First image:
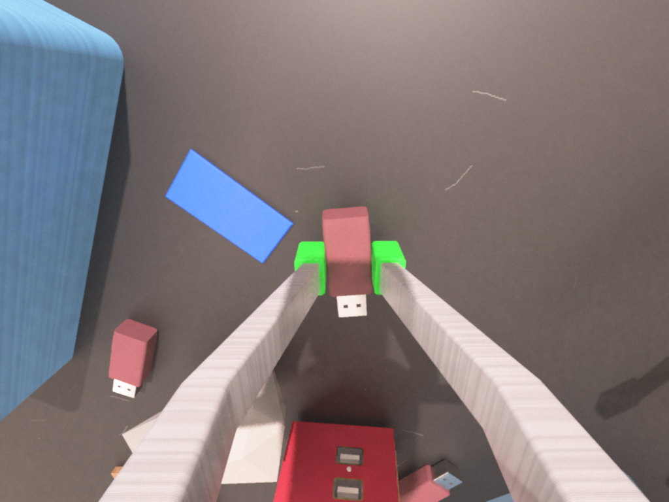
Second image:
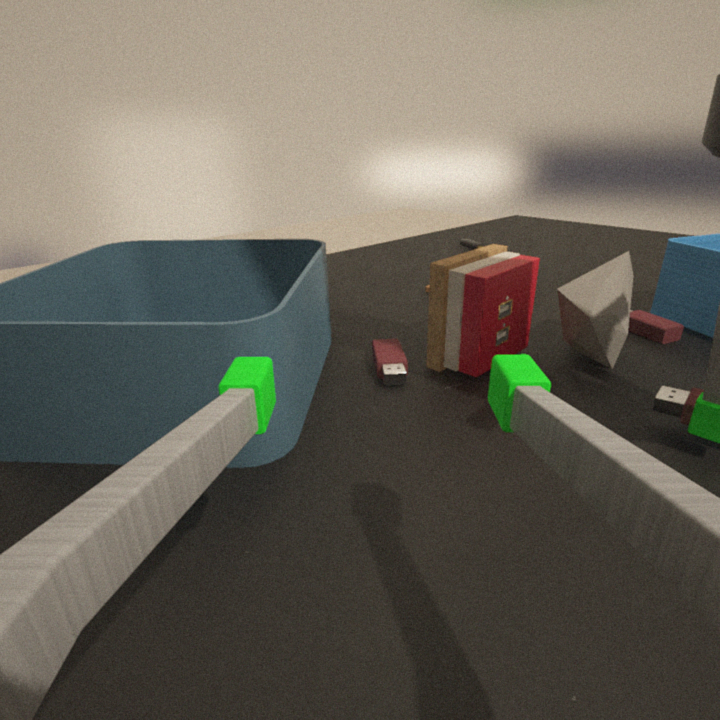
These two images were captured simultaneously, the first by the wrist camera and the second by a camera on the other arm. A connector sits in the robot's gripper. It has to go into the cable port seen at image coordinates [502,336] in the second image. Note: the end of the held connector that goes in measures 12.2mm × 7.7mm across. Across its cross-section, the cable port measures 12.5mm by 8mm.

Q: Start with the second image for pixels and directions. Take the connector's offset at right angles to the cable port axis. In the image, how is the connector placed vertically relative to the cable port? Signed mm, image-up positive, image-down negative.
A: -7.9 mm
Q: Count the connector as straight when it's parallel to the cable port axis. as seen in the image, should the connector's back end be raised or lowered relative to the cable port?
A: it should be lowered.
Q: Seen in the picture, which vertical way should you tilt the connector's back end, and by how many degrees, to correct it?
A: Down, 4°
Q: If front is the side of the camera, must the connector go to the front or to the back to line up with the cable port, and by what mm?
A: To the front, 3.6 mm.
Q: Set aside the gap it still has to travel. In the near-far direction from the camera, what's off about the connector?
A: It's too far from the camera.
